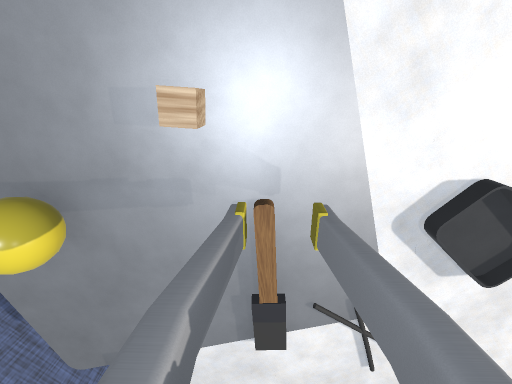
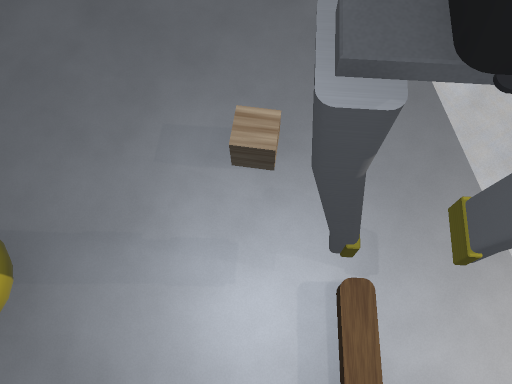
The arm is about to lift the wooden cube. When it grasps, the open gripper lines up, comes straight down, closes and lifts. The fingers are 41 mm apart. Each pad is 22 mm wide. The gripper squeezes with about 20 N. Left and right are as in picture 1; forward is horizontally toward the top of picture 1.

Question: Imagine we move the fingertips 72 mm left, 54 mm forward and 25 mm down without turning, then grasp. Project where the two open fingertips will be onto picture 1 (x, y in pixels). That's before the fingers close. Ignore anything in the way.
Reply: [139, 127] and [201, 127]

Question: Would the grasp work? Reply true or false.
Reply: false
